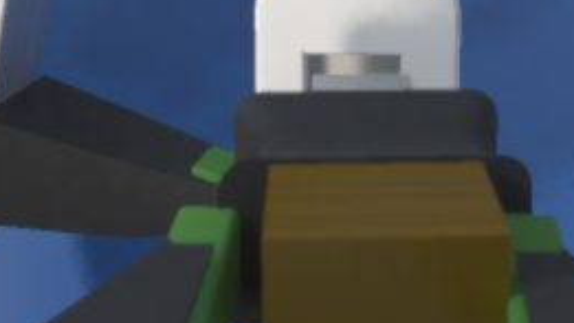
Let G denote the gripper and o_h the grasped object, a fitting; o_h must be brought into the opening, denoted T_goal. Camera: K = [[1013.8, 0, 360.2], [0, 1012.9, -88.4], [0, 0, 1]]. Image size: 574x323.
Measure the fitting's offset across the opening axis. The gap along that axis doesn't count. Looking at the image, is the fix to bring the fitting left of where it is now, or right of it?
The fix is to bring it left.
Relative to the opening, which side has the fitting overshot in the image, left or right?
Right
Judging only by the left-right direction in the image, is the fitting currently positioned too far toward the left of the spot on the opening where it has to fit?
No
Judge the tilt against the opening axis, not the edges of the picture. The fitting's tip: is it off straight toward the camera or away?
Away, by 2°.
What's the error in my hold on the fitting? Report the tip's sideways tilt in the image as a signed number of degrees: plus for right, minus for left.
-5°
